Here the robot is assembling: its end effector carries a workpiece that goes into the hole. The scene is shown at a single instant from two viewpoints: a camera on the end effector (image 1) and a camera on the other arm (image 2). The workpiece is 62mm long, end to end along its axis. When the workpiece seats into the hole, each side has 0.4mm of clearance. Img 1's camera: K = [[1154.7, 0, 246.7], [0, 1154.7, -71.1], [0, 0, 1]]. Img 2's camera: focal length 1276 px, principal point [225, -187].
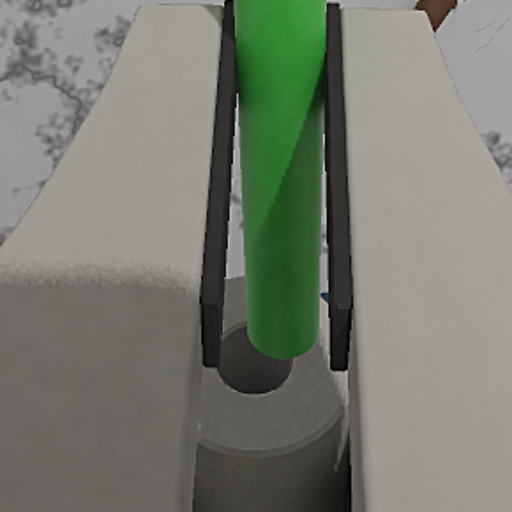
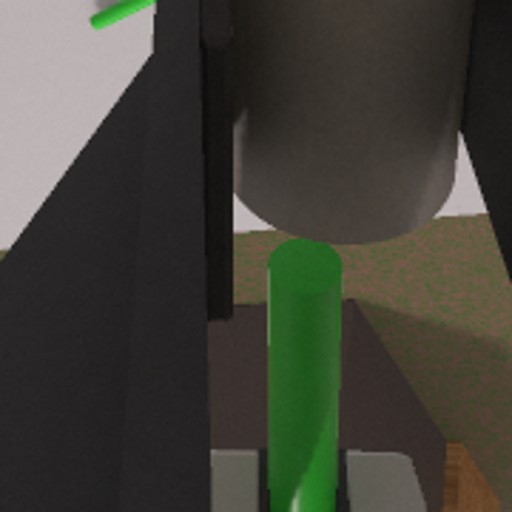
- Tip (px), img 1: [283, 326]
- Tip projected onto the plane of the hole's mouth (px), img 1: [281, 385]
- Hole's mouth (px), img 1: [254, 357]
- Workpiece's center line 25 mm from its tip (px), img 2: [302, 482]
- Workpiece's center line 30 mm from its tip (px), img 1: [280, 48]
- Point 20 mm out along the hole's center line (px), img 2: [328, 347]
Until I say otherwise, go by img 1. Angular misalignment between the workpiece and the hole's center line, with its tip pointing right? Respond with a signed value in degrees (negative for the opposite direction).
1.2
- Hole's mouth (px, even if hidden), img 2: [338, 161]
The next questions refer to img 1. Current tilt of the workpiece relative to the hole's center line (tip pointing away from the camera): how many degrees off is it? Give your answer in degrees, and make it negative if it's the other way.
0.6
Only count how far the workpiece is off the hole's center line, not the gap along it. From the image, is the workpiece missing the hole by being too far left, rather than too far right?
No
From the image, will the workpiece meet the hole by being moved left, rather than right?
Yes
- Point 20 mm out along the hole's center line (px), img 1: [254, 201]
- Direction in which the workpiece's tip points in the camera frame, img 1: [0.02, 0.80, 0.59]
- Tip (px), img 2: [305, 265]
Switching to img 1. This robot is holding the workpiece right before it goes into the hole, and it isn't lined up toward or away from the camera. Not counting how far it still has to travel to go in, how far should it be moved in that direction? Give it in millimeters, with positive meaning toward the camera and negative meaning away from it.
-2.6 mm
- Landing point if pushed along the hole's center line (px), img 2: [308, 185]
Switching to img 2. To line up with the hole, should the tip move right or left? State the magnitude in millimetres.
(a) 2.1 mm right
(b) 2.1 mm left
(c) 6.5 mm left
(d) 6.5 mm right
a
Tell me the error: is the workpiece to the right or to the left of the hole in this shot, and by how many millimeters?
To the left, 2.1 millimeters
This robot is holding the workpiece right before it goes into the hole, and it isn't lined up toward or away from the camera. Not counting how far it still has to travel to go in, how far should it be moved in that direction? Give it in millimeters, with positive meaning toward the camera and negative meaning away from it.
-2.8 mm
